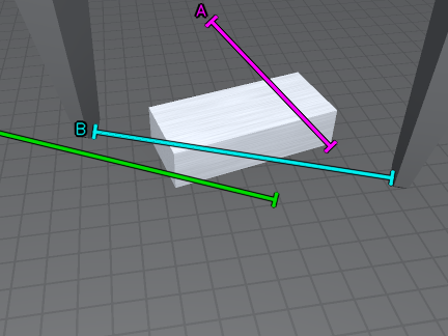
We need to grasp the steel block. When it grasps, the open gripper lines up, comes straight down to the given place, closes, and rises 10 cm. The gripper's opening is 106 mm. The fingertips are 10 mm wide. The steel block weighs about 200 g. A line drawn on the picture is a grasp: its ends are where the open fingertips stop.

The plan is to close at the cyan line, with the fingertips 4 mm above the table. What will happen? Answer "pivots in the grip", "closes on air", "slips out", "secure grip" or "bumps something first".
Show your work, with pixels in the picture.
Open fingertips: (94, 131) and (391, 177)
Way in: clear.
The fingers overlap it by 12 mm from their tips.
Width at the pads: 45 mm
Once gripped, the pads press on it about 15° from head-on.
Weight: about 200 g
Center of mass: (241, 125), 15 mm horizontally from the middle of where it's gripped
The pads can hold that.
Answer: secure grip
